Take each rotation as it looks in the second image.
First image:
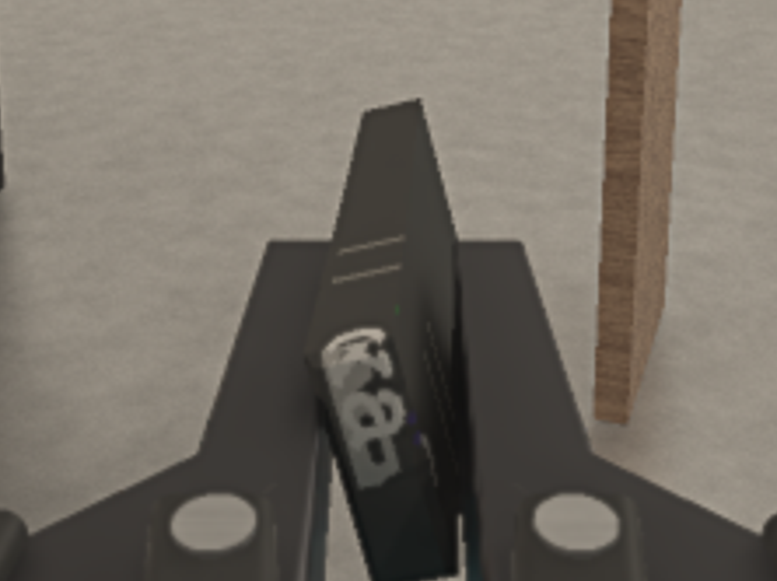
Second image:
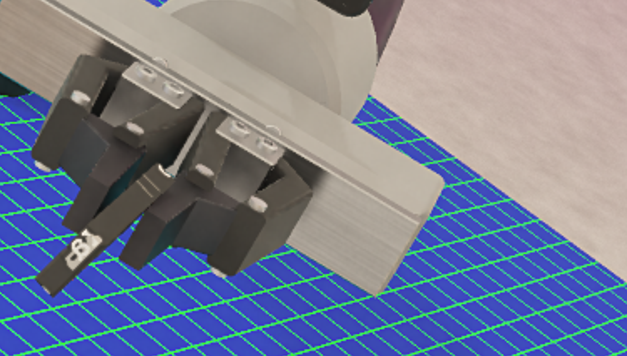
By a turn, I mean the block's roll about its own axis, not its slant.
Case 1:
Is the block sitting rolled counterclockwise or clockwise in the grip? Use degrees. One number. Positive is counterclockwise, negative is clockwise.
-15

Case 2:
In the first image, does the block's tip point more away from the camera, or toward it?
Away

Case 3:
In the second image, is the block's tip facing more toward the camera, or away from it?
Toward

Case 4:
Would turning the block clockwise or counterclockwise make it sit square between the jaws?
Counterclockwise
